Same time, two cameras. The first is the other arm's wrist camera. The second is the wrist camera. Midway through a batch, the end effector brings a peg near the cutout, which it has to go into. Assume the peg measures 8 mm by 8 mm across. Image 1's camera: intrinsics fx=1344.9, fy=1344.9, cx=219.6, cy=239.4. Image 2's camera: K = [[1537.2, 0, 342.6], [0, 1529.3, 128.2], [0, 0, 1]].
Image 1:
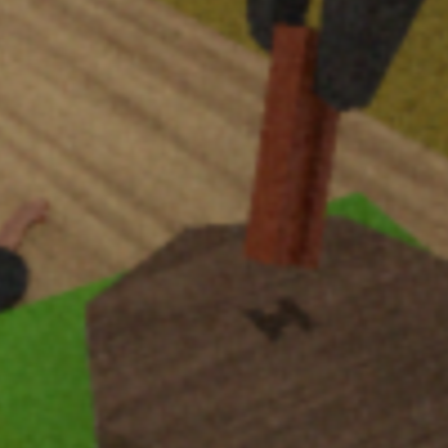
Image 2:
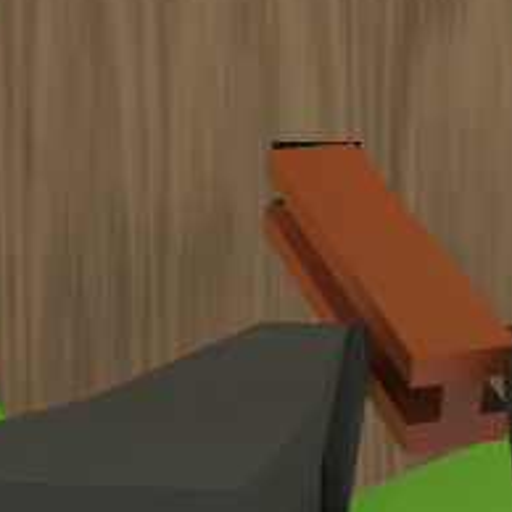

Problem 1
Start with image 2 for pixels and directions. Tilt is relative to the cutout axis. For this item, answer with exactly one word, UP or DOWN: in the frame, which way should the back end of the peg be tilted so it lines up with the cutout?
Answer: UP

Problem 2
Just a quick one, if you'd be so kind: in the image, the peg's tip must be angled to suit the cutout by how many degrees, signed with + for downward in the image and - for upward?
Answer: +21°

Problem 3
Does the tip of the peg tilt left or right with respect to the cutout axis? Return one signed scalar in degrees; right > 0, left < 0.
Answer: -22

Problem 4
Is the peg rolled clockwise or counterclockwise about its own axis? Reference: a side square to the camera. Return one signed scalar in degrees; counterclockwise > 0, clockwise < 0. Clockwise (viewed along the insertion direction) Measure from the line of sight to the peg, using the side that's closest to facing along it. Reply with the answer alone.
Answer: -35
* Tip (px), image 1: (280, 262)
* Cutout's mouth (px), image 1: (281, 319)
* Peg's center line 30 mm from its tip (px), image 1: (309, 58)
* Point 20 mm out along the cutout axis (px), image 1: (286, 210)
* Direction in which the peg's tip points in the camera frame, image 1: [-0.14, 0.99, 0.09]
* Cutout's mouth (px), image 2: (316, 185)
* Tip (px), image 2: (308, 187)
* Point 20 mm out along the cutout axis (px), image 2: (300, 204)
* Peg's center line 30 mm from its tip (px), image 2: (438, 367)
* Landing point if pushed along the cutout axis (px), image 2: (316, 178)
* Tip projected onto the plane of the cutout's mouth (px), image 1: (277, 320)

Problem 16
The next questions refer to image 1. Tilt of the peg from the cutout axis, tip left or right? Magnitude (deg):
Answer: Left, 5°

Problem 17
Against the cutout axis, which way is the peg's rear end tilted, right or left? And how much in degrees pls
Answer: Right, 5°

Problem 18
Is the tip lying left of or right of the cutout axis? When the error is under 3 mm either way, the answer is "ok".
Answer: ok
